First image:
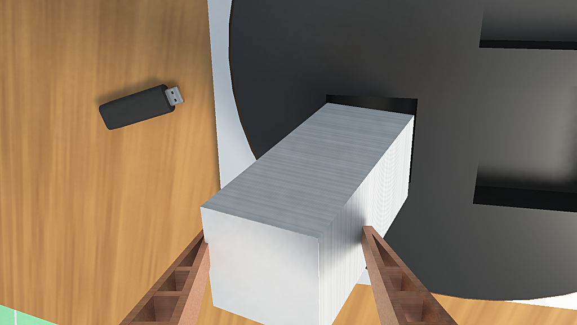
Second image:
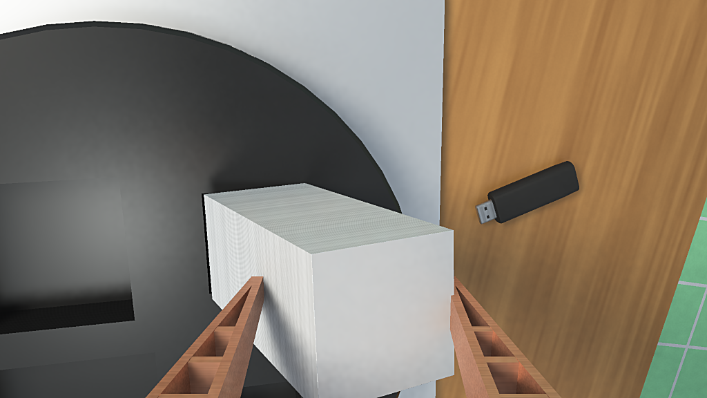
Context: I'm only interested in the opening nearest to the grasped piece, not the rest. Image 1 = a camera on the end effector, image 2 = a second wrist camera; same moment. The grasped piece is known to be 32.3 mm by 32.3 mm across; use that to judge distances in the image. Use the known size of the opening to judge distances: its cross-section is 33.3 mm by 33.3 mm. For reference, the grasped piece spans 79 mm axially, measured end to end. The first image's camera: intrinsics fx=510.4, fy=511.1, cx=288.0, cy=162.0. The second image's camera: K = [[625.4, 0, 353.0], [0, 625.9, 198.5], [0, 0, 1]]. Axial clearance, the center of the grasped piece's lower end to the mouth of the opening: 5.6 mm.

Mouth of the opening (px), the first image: x=368, y=139
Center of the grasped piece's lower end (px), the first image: x=367, y=149
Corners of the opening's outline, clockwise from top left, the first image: x=325, y=94, x=417, y=98, x=410, y=182, x=324, y=176
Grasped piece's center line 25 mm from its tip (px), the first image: x=341, y=179
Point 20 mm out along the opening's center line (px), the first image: x=364, y=159
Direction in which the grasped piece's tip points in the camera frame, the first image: [0.46, -0.42, 0.78]
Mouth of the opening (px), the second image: x=258, y=240
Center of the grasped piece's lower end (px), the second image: x=259, y=239
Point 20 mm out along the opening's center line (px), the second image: x=263, y=261
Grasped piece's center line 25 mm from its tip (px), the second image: x=289, y=258
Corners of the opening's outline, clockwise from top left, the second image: x=201, y=193, x=308, y=186, x=311, y=283, x=209, y=293
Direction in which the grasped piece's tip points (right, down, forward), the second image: [-0.46, -0.15, 0.88]
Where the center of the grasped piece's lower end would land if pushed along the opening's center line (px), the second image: x=258, y=234
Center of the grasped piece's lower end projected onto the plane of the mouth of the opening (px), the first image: x=368, y=144

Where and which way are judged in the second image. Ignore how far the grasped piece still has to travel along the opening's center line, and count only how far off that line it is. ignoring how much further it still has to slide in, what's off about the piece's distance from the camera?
it's too close

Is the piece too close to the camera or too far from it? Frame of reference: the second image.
Too close

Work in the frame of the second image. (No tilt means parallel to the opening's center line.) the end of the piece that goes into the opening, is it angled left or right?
left

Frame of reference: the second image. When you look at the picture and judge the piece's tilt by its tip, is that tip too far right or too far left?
The tip is too far left.

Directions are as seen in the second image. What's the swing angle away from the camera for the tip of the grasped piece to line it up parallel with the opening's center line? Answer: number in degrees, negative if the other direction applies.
-2

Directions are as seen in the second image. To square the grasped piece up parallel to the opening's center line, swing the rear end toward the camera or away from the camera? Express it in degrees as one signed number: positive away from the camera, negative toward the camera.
2
